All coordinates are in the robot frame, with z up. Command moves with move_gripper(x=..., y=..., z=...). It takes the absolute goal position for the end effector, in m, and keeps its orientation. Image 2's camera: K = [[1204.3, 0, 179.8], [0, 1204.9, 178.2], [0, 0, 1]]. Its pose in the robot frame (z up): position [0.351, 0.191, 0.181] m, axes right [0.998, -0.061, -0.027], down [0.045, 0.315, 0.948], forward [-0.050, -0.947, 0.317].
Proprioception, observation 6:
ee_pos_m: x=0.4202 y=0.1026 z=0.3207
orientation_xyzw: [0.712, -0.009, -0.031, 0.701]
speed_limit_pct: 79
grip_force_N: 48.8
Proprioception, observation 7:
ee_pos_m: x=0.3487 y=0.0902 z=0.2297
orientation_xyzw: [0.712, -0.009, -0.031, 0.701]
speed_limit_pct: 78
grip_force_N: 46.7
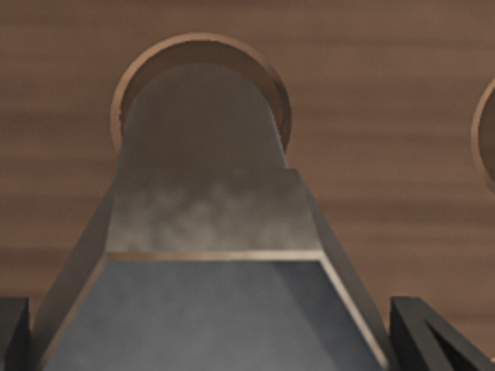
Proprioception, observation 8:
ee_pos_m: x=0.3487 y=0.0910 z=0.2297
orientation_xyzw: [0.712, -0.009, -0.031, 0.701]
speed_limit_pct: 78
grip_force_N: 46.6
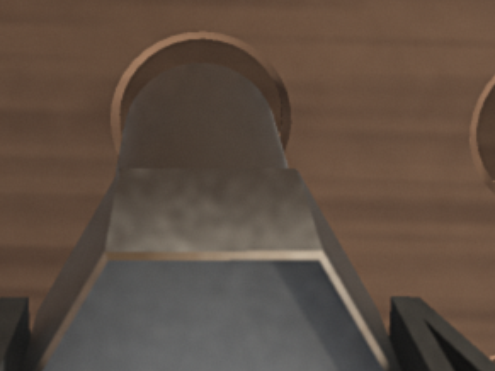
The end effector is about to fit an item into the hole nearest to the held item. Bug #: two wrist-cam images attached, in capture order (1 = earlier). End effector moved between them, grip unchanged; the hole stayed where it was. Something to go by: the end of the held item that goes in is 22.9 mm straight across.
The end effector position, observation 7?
x=0.3487 y=0.0902 z=0.2297
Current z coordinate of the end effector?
0.2297 m
